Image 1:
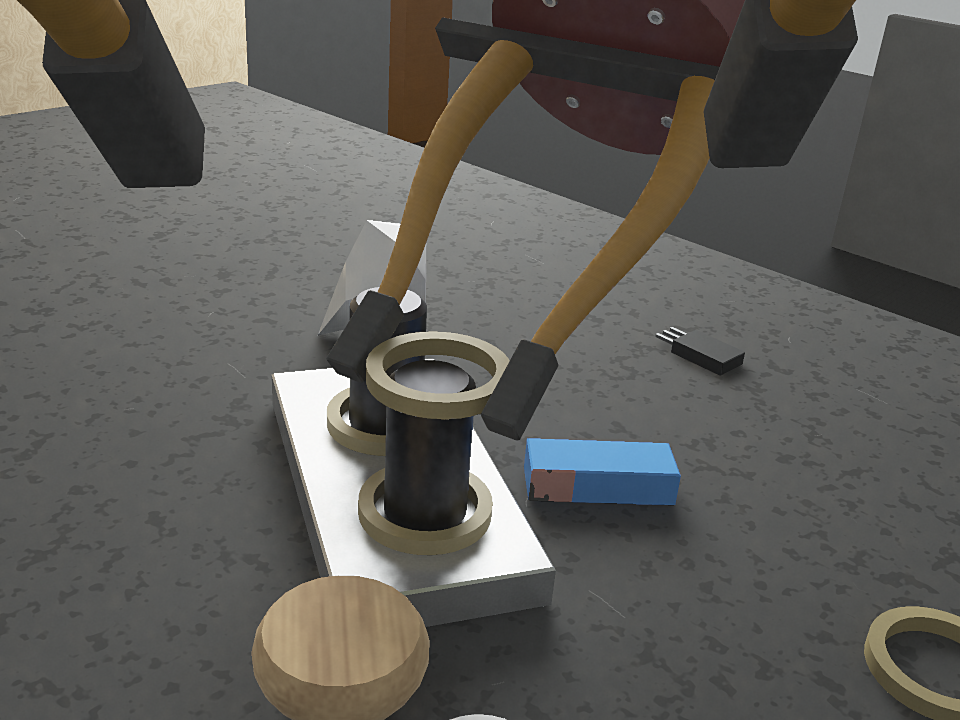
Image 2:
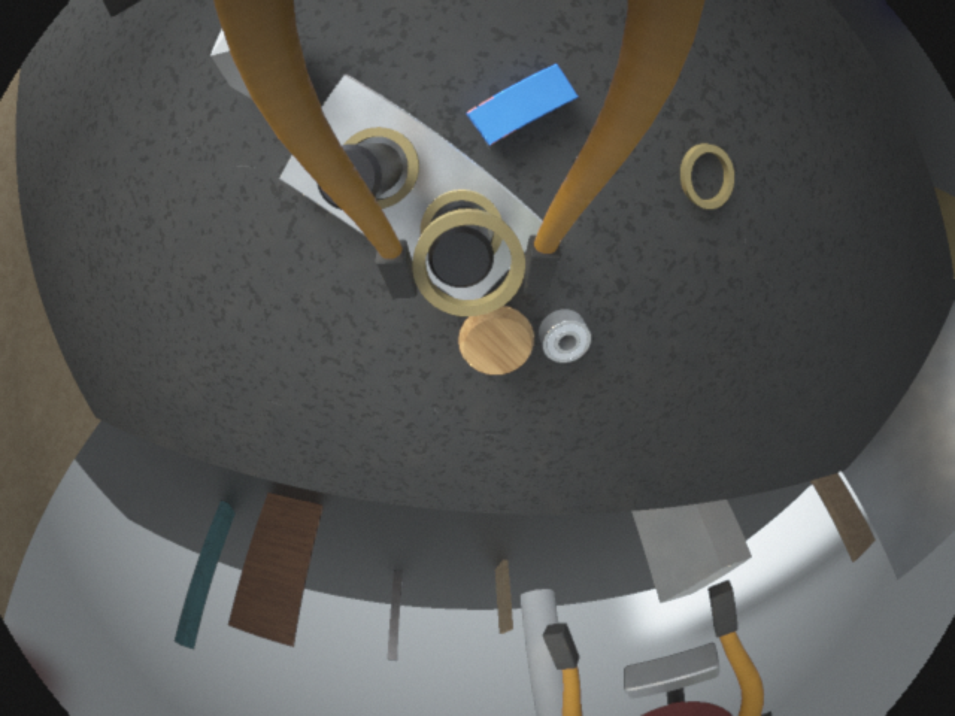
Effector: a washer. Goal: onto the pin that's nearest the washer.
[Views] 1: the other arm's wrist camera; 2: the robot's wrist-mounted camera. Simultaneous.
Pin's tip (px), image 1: (431,377)
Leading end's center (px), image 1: (438,381)
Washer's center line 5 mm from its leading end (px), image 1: (439,365)
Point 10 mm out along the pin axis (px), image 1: (433,345)
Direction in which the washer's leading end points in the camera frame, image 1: [-0.07, 0.87, 0.48]
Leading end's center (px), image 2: (468,262)
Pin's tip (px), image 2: (460,259)
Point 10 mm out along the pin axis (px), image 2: (460,269)
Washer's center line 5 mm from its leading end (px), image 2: (468,266)
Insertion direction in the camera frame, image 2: [-0.03, -0.59, 0.81]
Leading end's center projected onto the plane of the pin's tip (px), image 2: (468,261)
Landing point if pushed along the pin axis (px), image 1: (438,382)
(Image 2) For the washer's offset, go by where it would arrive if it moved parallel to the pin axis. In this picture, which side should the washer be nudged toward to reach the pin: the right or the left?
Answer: It should be nudged toward the left.
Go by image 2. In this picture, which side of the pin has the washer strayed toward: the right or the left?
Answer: It has strayed toward the right.
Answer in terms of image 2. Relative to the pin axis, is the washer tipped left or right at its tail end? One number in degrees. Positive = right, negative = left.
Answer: 0
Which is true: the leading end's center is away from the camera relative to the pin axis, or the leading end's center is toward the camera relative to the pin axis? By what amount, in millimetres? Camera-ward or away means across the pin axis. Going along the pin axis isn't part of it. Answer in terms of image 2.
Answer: Away, 0.8 mm
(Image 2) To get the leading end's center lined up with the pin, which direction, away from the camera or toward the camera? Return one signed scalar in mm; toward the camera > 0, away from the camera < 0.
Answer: +0.8
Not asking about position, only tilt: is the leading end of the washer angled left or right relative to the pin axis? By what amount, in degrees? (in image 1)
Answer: 0 deg
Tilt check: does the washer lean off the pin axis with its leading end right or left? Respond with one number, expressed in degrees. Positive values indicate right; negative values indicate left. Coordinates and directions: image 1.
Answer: 0
